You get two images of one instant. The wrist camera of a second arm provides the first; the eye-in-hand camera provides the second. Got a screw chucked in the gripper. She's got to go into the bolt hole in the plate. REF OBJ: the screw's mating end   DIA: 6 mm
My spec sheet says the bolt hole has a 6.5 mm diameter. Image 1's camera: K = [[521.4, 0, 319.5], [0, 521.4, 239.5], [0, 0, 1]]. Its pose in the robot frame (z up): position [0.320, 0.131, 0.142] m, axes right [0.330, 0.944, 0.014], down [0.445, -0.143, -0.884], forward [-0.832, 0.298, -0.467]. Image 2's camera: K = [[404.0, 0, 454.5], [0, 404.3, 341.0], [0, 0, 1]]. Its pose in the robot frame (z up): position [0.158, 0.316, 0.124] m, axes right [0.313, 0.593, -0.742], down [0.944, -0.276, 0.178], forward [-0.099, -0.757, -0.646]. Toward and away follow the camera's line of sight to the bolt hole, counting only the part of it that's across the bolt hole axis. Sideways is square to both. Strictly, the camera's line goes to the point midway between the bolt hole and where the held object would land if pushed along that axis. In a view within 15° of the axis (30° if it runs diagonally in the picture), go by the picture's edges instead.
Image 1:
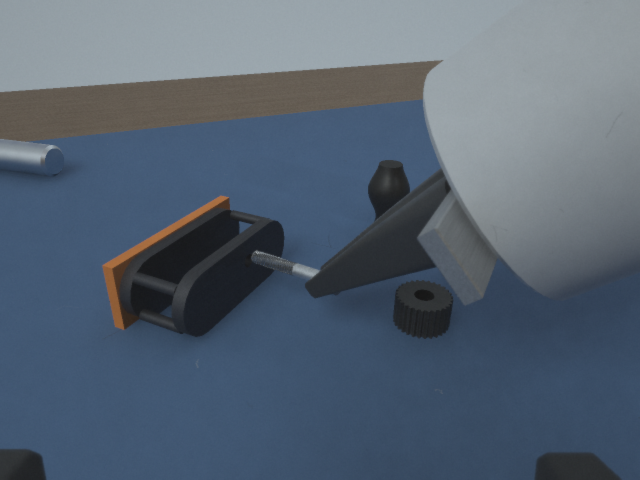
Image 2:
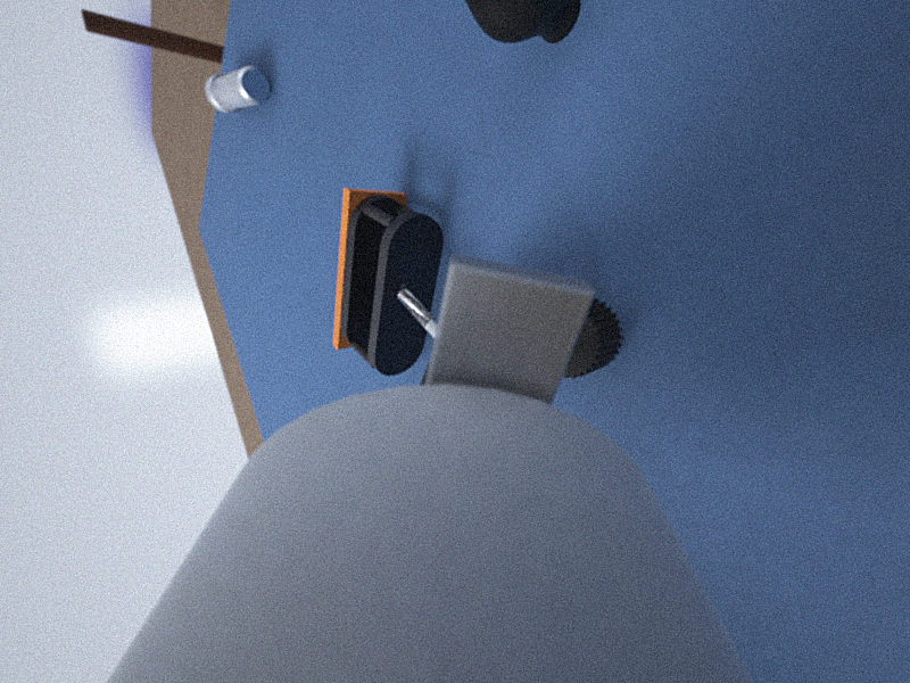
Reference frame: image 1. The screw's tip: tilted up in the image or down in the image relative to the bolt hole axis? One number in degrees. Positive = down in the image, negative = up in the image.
-2
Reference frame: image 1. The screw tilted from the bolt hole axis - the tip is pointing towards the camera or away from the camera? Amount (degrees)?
away, 8°
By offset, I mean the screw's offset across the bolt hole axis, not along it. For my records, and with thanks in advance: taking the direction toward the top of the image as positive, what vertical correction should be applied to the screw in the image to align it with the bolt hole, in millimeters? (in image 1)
-2.7 mm
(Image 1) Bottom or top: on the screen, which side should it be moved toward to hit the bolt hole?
bottom
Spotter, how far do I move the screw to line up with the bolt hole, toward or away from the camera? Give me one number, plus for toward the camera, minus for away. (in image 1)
-1.7 mm
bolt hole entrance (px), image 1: (248, 260)
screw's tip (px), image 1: (255, 256)
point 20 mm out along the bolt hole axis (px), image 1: (286, 270)
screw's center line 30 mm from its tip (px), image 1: (308, 273)
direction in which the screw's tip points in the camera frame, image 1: [-0.83, -0.23, 0.51]
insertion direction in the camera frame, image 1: [-0.90, -0.22, 0.38]
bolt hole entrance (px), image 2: (404, 290)
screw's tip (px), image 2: (403, 294)
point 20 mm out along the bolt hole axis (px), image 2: (431, 309)
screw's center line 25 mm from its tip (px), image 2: (433, 327)
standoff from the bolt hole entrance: 3.7 mm
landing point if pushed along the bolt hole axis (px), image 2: (398, 290)
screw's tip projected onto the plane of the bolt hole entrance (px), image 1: (248, 254)
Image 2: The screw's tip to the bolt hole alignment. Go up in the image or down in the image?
up
